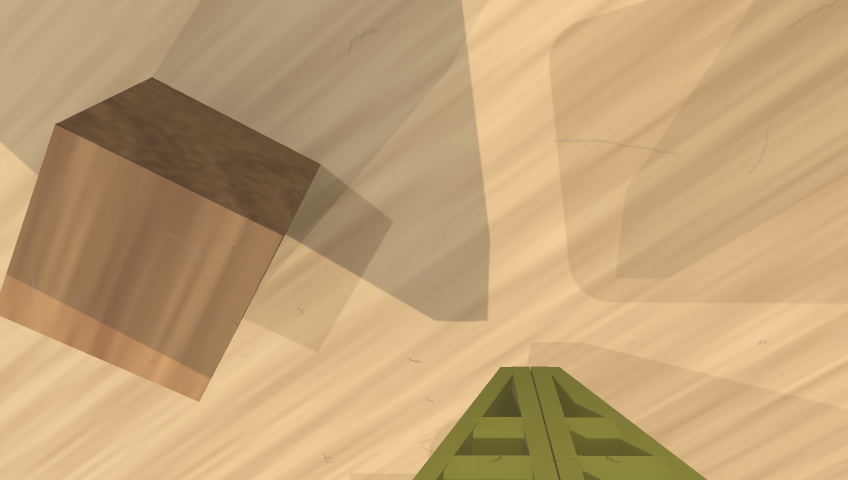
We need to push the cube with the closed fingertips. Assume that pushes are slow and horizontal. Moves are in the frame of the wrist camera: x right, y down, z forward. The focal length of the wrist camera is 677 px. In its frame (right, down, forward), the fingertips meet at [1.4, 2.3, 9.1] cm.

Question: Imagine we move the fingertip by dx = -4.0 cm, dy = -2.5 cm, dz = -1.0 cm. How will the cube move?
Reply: It slides, and turns counterclockwise by about 30° (seen from above).

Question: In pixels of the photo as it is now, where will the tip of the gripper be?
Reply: [208, 217]

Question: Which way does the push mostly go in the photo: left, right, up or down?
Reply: left

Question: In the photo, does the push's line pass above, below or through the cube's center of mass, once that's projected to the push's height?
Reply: Above it

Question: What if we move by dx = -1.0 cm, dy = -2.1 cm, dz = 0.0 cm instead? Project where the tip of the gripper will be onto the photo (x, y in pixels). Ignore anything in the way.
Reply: [450, 253]

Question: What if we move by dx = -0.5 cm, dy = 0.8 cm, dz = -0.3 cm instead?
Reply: [490, 476]
